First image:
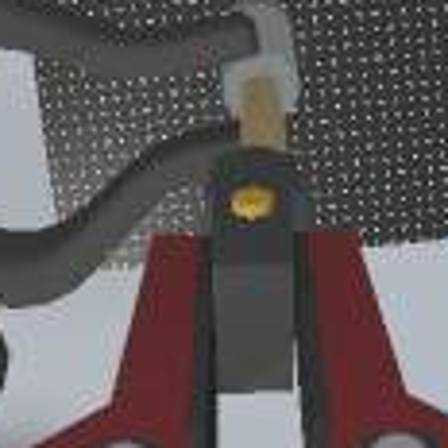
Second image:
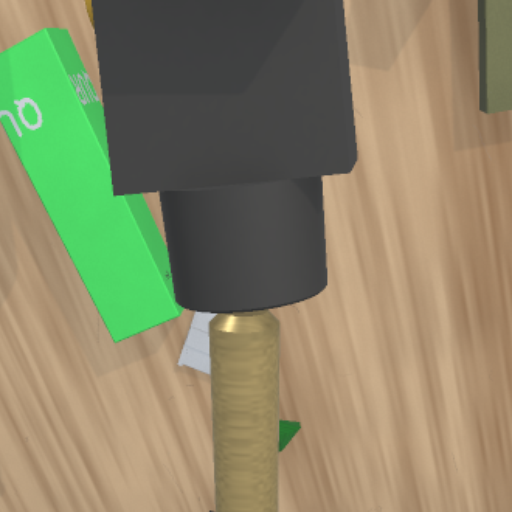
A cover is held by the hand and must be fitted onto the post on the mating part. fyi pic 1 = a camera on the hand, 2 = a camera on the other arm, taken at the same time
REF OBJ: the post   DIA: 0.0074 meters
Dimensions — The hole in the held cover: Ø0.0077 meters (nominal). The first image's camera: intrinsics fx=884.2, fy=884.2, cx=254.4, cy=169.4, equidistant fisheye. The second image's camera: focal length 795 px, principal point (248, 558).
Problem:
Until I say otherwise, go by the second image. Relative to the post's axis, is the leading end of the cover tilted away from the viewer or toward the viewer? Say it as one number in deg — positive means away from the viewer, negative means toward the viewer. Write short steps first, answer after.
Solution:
If it were straight, the cover would be seen about 77° from end-on
It's seen about 77° from end-on
Its rear end leans 77 - 77 = 0°
Answer: 0
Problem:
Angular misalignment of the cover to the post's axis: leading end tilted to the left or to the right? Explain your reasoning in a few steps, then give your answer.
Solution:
Leading end at (251, 292)
20 mm back along its center line: (226, 54)
If it were straight, that would be at (249, 53)
The difference has a component of 22.3 px to the left
At about 11.66 px/mm, that's 22.3 / 11.66 = 1.9 mm
Its rear end leans asin(1.9 / 20) = 5° that way, so its leading end points to the right
Answer: right
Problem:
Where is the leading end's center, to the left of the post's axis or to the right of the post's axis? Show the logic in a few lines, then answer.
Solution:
Leading end at (251, 292), post at (244, 310)
Gap along the axis ≈ 2.2 mm
Pushed straight on, it lands at (251, 315)
Its miss has a component of 7.4 px to the right
Scale that way ≈ 9.88 px/mm
Offset = 7.4 / 9.88 = 0.7 mm
Answer: right
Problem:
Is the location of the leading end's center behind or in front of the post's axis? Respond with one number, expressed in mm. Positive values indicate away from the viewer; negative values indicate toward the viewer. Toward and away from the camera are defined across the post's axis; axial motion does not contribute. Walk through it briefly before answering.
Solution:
The second image: leading end at (251, 292), post at (244, 310)
The first image: leading end at (255, 191), post at (265, 177)
Let g be the gap along the axis, d the offset away from the second image's camera, and s the offset to the right in the second image
s ≈ 0.8 mm
In the second image it looks 1.7 mm out along the axis: 0.97 g + 0.24 d = 1.7
In the first image it looks -1.7 mm across the axis (right is positive): 0.99 d + 0.15 s = -1.7
Solving: g = 2.2 mm, d = -1.8 mm
Answer: -1.8
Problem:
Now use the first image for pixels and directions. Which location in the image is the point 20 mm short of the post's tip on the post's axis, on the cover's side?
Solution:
(270, 251)
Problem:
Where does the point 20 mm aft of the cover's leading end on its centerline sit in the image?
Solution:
(254, 256)
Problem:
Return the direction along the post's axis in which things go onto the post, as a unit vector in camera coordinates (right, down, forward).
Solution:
[-0.02, -0.48, 0.87]
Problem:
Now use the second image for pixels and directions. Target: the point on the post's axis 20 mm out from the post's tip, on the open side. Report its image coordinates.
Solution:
(240, 82)
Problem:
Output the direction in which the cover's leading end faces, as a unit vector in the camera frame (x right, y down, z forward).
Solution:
[0.11, 0.85, 0.52]
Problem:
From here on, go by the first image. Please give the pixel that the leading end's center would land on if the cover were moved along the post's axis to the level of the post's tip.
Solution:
(255, 184)
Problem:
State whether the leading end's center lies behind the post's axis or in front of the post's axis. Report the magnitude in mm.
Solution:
1.0 mm behind
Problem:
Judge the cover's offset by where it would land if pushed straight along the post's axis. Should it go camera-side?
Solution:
Yes.
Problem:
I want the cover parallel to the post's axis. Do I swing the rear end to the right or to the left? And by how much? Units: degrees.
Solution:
1° right
